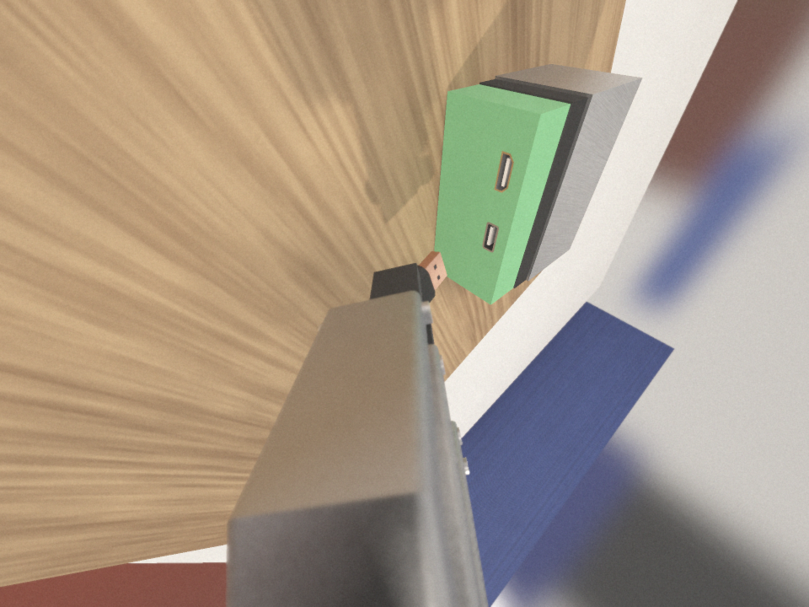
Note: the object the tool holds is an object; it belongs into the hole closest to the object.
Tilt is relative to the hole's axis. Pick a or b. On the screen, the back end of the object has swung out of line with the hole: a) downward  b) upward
a
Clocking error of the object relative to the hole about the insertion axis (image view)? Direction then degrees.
CCW 17 deg
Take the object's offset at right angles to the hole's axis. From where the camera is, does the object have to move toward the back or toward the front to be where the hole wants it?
back
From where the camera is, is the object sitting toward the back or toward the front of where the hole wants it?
front
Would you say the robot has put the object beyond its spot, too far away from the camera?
No
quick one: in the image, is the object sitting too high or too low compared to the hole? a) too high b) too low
a
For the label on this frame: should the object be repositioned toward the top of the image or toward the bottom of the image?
Bottom
